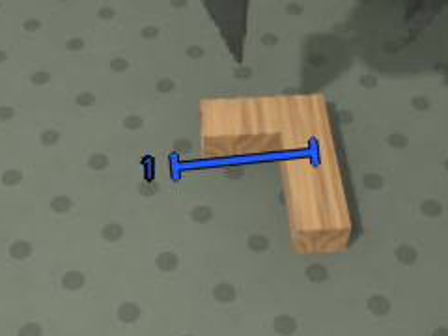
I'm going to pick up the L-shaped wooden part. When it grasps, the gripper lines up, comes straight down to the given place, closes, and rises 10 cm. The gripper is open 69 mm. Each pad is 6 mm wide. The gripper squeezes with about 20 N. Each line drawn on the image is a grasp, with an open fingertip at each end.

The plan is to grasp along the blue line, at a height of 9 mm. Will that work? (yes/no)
no
